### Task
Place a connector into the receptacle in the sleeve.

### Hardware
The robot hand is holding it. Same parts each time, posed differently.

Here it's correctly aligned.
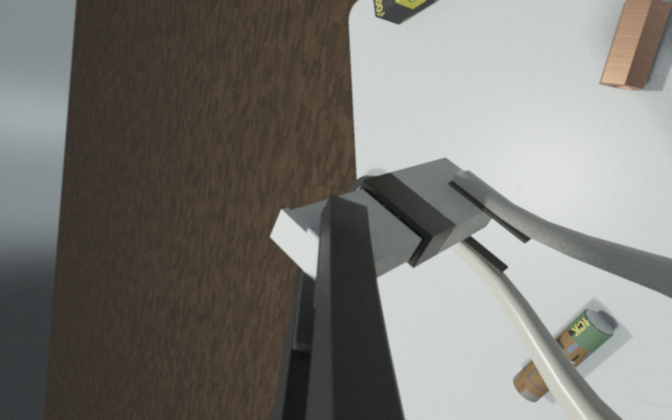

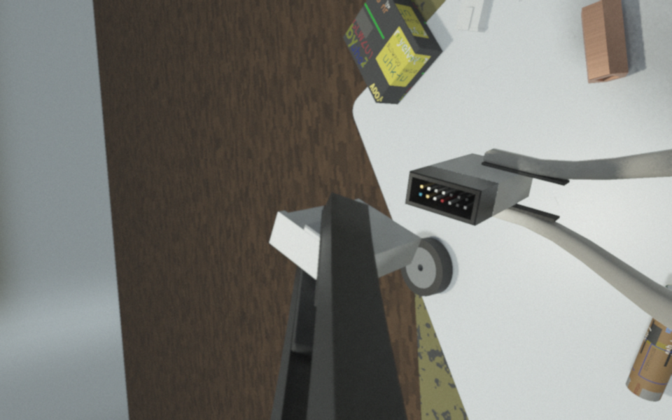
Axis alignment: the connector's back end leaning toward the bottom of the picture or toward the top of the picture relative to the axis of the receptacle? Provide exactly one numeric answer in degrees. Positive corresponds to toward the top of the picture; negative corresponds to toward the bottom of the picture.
4
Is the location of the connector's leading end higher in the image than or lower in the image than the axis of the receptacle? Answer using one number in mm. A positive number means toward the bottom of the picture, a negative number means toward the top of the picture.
2.4
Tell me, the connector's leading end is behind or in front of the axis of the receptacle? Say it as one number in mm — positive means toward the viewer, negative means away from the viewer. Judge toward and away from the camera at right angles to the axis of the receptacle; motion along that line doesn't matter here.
-1.6
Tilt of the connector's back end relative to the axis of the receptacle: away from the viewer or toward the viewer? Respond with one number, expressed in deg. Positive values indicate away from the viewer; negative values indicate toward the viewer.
-2
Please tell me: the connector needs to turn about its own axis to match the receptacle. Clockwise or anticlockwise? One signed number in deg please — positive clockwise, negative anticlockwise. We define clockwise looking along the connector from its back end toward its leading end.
-12
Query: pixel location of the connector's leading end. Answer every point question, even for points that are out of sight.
(384, 230)
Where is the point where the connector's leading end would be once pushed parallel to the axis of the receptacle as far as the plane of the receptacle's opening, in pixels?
(439, 207)

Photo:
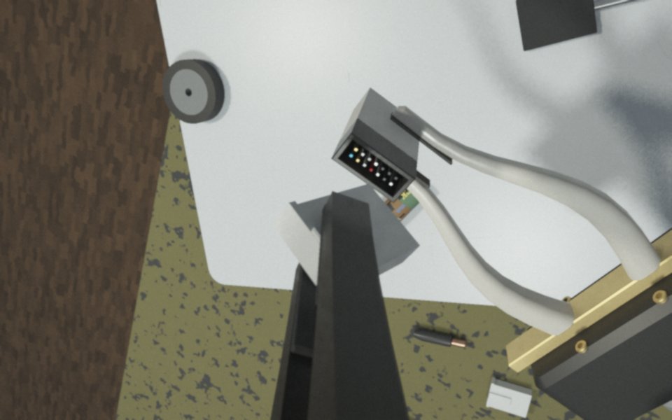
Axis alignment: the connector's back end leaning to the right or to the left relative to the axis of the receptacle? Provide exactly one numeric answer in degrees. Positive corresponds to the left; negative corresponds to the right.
31
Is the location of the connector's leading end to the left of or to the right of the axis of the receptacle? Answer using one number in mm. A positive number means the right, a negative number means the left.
6.7
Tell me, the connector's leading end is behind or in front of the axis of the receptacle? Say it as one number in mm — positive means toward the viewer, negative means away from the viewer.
-1.0
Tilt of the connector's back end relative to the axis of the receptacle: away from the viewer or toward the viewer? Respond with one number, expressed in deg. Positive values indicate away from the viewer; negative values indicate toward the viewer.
-8
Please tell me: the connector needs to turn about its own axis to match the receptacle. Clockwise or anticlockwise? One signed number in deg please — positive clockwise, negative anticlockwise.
0
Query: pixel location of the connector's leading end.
(386, 222)
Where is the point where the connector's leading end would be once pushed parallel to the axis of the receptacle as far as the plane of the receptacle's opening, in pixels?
(394, 176)

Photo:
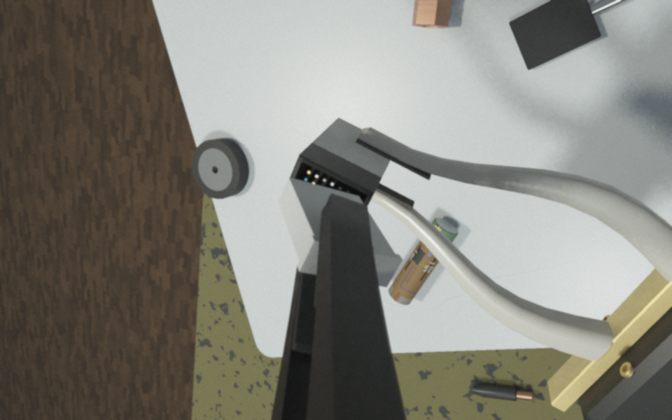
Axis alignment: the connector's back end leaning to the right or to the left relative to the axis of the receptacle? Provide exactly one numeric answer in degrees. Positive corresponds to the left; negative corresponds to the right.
-30
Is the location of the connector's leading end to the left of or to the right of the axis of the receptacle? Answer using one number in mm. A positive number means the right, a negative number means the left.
0.3
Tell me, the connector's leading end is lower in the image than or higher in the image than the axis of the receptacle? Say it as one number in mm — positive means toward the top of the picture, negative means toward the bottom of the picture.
1.9
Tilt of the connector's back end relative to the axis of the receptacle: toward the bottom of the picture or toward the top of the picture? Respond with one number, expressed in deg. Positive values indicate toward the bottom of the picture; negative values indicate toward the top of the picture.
8
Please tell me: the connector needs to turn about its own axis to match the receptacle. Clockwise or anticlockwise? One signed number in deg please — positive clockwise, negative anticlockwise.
-1
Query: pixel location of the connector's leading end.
(319, 198)
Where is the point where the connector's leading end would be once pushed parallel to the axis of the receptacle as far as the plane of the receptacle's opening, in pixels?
(330, 183)
